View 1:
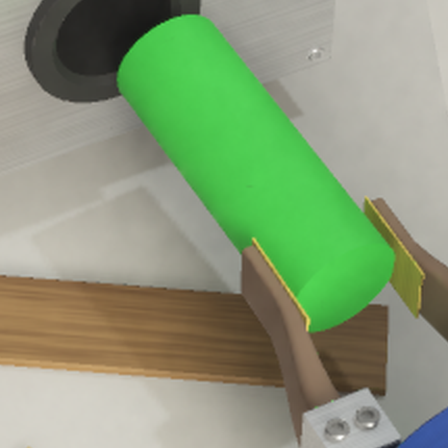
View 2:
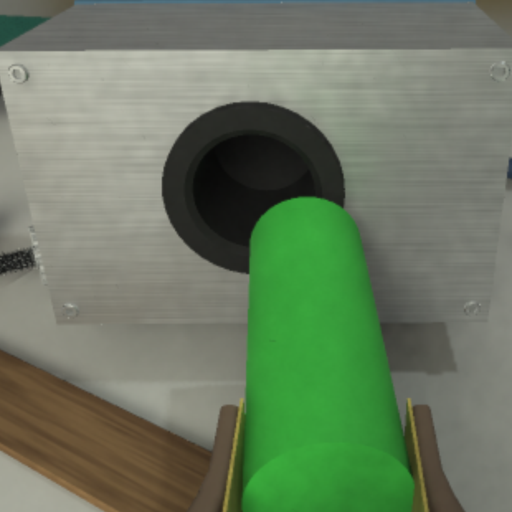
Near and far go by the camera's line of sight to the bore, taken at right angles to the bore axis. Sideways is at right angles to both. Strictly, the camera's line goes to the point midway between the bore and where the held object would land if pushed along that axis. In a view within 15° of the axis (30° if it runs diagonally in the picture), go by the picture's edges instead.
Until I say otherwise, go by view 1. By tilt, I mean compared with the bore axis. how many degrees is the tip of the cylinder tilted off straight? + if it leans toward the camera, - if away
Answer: +5.3°

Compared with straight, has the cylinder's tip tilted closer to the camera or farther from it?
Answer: Closer to the camera.

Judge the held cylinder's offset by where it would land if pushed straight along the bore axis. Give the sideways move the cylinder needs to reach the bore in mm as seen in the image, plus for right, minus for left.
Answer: -6.9 mm

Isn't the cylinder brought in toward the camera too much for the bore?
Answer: No

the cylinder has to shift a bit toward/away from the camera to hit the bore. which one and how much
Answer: toward, 19.3 mm

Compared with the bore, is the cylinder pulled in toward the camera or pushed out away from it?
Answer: Pushed out

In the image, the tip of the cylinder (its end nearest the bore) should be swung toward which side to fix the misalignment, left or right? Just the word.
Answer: right

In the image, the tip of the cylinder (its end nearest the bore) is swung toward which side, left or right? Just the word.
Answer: left

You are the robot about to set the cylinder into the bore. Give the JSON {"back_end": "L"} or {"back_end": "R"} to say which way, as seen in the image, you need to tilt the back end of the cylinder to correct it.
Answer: {"back_end": "L"}
